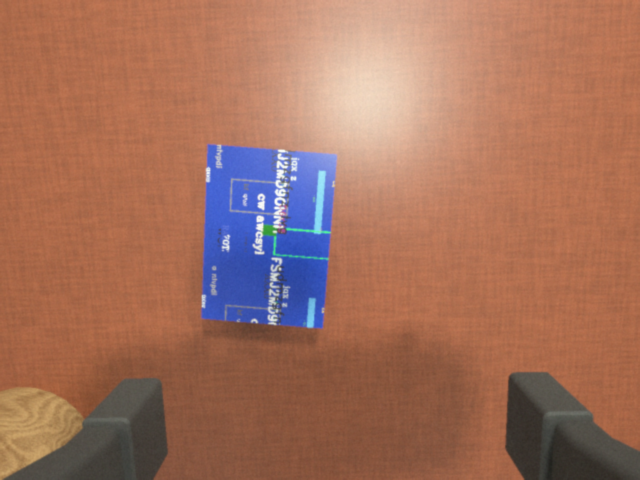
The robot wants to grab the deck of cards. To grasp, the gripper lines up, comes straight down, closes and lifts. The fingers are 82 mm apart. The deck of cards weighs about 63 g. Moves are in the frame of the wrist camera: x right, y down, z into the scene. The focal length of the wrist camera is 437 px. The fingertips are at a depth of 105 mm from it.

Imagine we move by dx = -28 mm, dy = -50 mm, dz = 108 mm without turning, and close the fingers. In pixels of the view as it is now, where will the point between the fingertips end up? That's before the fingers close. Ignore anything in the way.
(269, 224)

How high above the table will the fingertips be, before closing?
4 mm

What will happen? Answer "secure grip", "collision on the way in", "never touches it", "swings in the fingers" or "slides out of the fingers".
secure grip

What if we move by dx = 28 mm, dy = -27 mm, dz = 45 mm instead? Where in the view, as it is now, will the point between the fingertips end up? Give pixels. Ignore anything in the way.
(410, 285)

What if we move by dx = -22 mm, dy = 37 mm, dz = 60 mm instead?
(271, 448)

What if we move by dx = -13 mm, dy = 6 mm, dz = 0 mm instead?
(278, 438)

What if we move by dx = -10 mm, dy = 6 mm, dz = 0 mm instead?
(293, 440)

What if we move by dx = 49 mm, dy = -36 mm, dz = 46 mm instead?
(471, 259)

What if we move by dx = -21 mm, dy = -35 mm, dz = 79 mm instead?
(279, 257)
